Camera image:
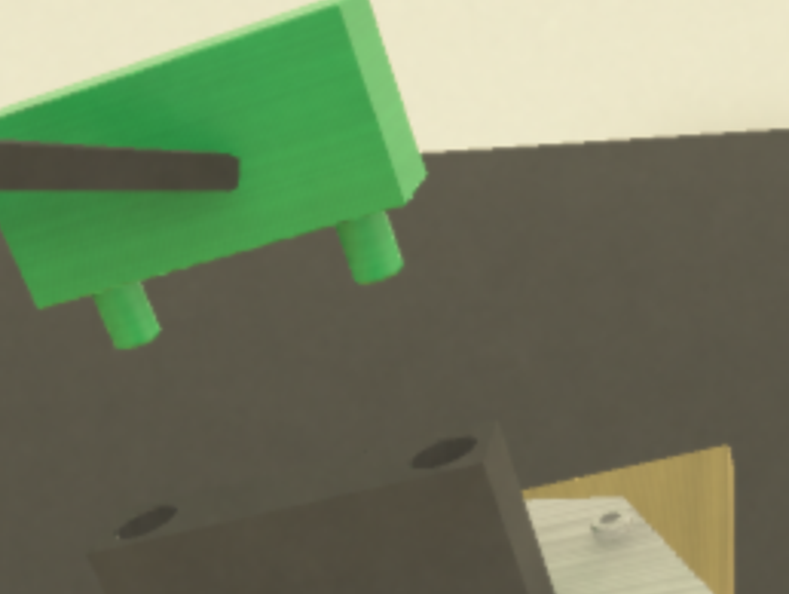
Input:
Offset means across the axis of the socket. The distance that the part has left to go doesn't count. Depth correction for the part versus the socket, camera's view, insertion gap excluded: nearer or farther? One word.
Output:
nearer

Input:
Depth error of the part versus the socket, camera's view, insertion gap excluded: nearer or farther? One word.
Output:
farther

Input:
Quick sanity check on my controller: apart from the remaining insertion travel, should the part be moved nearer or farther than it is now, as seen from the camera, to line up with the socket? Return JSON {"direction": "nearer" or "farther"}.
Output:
{"direction": "nearer"}
